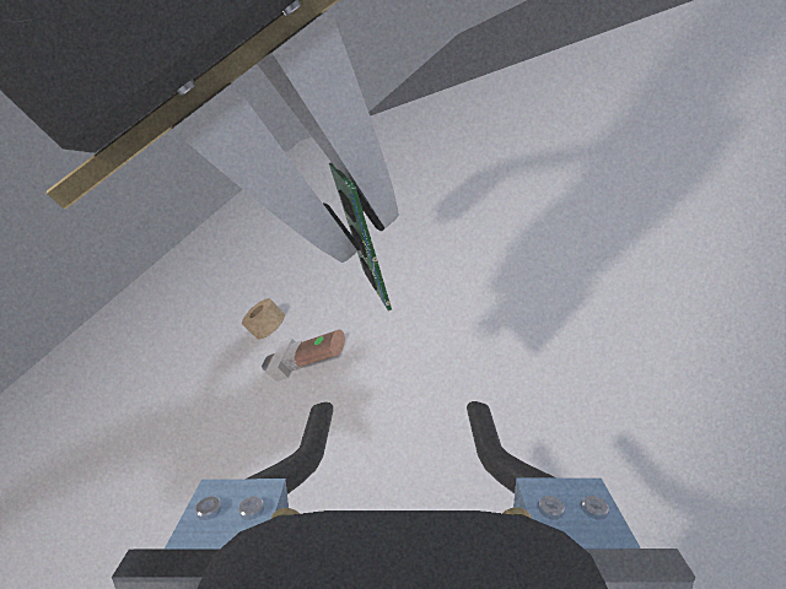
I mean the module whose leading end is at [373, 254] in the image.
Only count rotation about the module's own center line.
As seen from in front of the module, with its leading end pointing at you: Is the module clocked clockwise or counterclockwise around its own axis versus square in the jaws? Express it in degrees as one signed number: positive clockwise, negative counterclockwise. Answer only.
+17.9

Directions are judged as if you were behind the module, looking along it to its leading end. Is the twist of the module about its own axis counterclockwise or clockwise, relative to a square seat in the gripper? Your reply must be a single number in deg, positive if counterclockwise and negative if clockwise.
+17.9

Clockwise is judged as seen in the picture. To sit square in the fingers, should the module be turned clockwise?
No

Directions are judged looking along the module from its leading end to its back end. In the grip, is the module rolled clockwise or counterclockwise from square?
Clockwise
